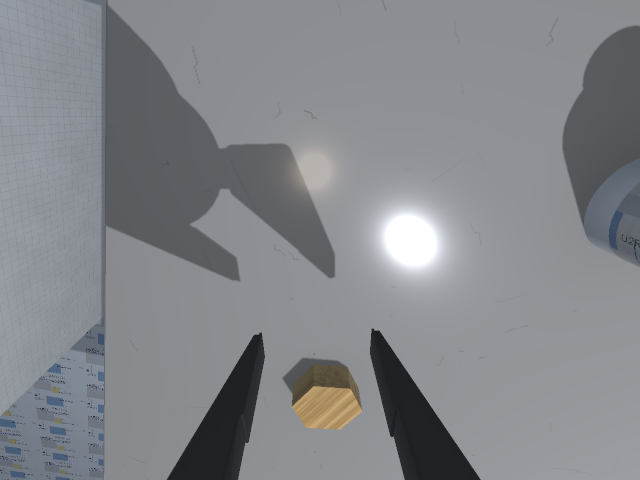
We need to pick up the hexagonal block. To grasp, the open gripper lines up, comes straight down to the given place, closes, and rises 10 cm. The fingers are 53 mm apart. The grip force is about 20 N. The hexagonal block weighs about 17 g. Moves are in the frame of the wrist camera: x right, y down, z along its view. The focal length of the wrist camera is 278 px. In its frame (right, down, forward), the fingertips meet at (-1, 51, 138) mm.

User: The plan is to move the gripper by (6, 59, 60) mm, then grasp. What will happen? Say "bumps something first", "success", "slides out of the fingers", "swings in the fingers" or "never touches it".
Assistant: success

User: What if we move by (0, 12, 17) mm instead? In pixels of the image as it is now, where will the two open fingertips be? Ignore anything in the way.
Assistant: (269, 355) and (365, 351)
